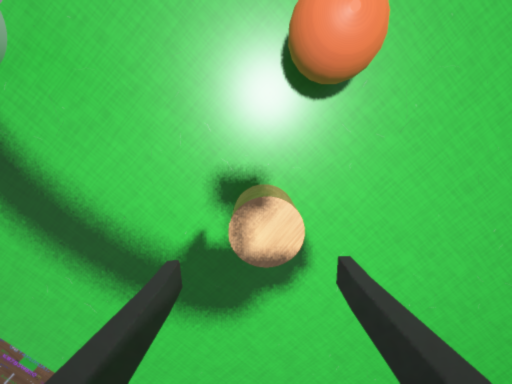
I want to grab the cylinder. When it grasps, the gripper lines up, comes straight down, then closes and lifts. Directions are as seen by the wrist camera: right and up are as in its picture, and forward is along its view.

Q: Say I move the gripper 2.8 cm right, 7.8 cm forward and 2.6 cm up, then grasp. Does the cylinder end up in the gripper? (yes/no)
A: no
